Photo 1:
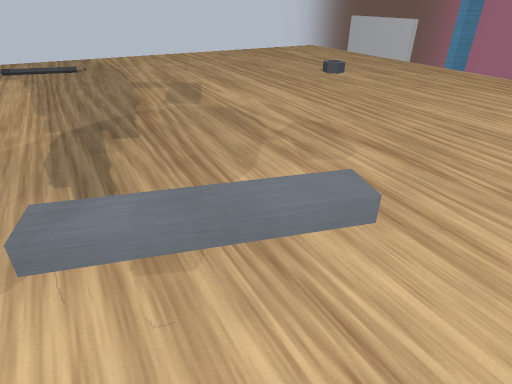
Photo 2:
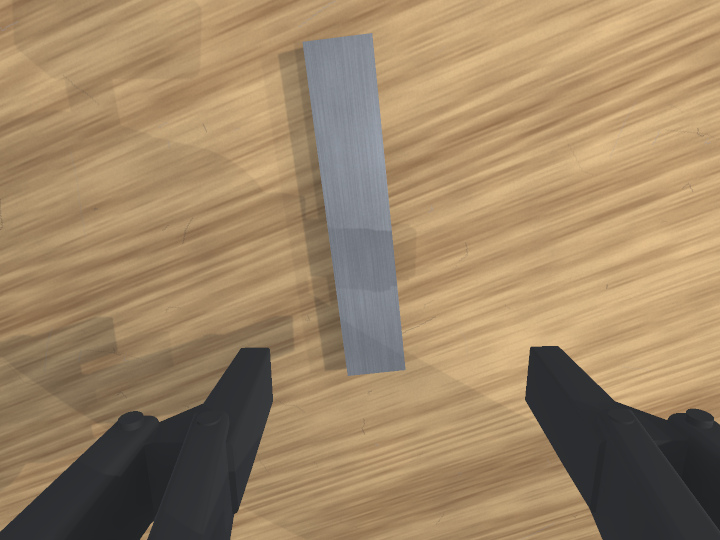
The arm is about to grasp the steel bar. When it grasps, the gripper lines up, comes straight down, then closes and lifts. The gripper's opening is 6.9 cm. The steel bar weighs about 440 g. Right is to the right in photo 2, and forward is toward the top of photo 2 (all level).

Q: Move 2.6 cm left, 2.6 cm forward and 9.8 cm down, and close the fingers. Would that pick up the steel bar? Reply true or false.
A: true
